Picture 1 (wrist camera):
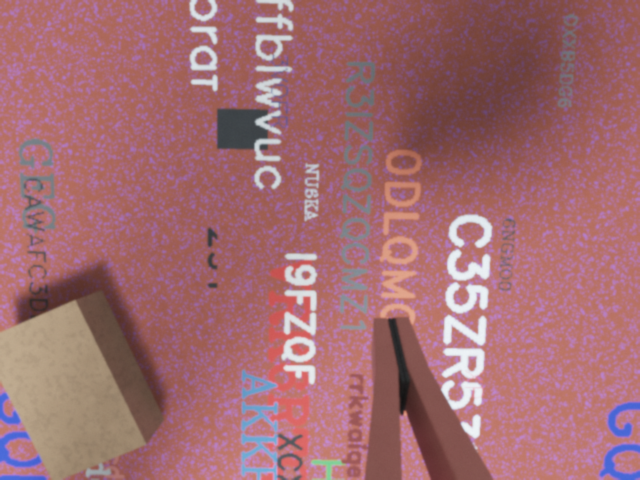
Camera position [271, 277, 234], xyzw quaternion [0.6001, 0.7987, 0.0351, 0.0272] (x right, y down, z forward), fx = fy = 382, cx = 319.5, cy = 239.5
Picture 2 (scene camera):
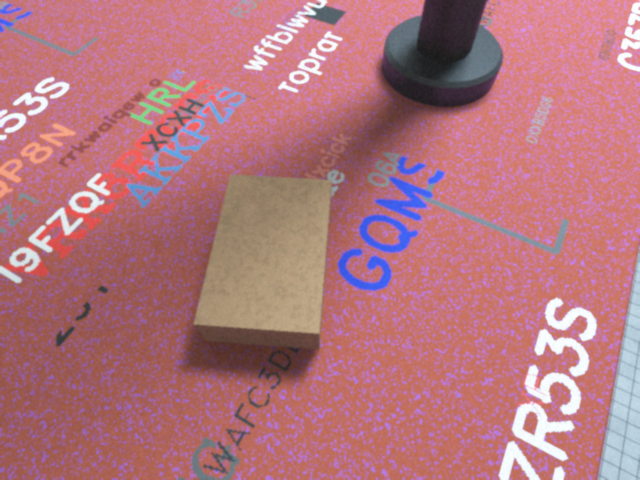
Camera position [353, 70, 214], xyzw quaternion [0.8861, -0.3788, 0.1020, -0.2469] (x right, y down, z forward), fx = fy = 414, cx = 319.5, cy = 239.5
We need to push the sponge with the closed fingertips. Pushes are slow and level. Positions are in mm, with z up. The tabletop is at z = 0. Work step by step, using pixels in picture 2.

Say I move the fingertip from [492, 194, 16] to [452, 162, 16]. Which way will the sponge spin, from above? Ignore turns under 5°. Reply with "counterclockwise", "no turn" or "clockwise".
Center of mass: [272, 256]
Path: [332, 150] to [326, 216]
Looking along the push, its line passes 28 mm left of the center of mass.
Pushing on the left turns it clockwise.
Answer: clockwise
